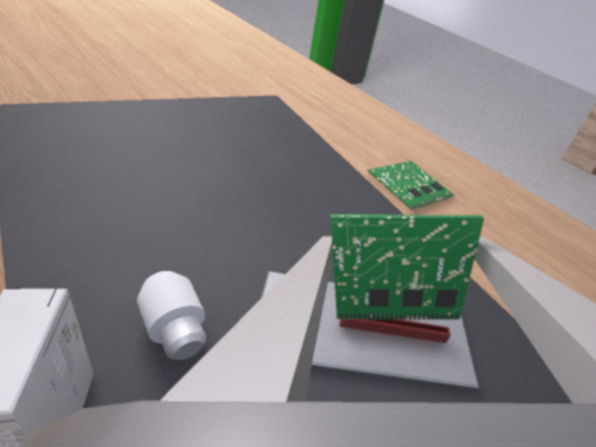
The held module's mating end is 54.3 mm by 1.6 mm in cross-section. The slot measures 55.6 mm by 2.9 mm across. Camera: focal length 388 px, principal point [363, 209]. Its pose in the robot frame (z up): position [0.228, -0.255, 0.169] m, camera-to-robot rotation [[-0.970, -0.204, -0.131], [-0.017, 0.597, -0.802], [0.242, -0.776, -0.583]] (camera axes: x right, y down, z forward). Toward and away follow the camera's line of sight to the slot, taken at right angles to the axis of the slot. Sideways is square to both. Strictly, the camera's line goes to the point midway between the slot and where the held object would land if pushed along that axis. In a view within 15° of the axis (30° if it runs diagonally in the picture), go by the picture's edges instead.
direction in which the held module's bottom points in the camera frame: [0.00, 0.80, 0.60]
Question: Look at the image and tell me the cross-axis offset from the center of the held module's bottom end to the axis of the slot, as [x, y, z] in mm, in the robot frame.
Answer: [-8.1, -17.4, 0.0]
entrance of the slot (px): [397, 322]
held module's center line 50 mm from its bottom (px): [405, 231]
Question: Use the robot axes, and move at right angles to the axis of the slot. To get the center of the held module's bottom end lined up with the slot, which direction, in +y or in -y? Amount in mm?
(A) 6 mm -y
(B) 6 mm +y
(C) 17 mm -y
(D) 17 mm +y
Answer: C
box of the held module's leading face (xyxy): [338, 316, 458, 320]
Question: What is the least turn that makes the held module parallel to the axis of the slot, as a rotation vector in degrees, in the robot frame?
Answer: [0, -14, 0]
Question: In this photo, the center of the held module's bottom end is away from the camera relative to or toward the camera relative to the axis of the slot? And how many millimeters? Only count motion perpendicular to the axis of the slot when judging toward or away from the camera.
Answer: toward, 19 mm
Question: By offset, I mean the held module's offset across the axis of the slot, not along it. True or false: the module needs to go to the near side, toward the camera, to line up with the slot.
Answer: False
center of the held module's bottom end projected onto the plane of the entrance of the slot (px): [382, 349]
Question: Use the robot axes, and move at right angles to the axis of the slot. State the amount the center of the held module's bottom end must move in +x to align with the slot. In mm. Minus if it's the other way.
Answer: -8
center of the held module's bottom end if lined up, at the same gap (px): [412, 291]
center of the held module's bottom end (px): [398, 318]
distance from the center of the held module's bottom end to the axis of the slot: 19 mm
